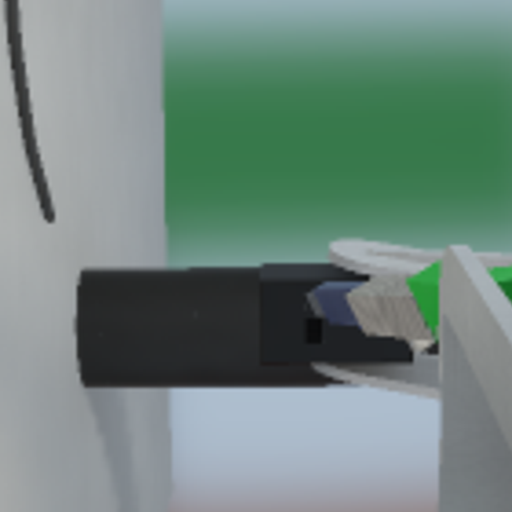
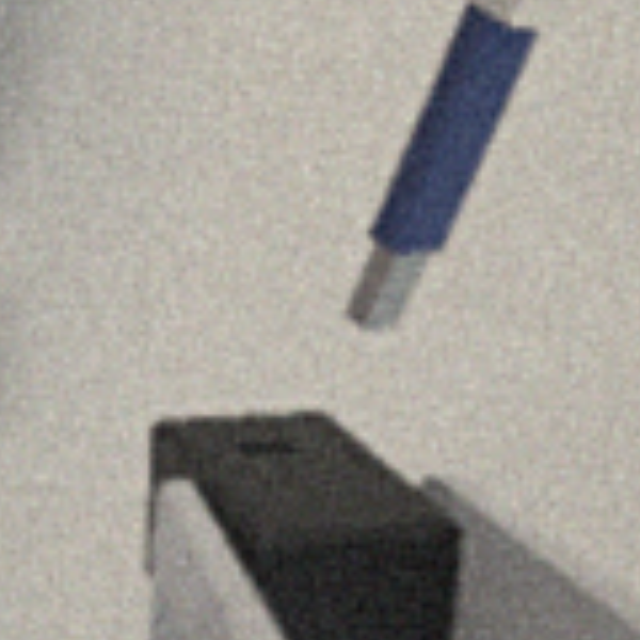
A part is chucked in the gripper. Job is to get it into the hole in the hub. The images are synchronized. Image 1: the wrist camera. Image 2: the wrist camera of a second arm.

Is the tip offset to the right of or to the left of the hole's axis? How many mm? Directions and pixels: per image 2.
8.9 mm right
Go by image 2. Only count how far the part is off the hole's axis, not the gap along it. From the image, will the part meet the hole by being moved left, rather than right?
Yes
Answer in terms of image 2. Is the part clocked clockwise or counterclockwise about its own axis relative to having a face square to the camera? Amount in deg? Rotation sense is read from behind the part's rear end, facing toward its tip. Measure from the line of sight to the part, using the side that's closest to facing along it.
Hard to tell from this view: probably between 58.0° clockwise and 11.0° clockwise. I'd look again from closer, or from another side.
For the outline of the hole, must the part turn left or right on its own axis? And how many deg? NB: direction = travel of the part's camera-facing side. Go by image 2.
Can't tell exactly from this view: probably between 59.0° left and 22.0° left. A closer look or another angle would help.
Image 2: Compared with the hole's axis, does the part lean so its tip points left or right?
Left
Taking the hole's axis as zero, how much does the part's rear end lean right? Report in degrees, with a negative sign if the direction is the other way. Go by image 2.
19.2
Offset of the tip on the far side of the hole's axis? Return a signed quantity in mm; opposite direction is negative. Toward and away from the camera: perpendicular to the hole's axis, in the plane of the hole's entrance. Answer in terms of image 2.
3.0
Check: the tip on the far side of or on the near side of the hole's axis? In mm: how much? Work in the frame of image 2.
3.0 mm to the far side
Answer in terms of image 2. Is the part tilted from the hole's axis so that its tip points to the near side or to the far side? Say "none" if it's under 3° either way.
Far side
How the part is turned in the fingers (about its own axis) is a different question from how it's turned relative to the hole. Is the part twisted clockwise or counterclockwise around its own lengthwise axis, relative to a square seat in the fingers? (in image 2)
Counterclockwise
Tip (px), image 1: (316, 302)
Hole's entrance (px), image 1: (313, 330)
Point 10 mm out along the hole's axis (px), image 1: (313, 345)
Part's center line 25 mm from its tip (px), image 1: (359, 304)
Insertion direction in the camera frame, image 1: [0.01, -0.12, 0.99]
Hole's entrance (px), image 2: (264, 447)
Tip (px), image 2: (369, 322)
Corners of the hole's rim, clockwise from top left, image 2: (230, 443), (287, 440), (299, 451), (241, 455)
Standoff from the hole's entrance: 11.6 mm
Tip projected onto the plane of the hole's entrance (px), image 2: (361, 443)
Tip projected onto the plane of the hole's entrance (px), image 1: (315, 286)
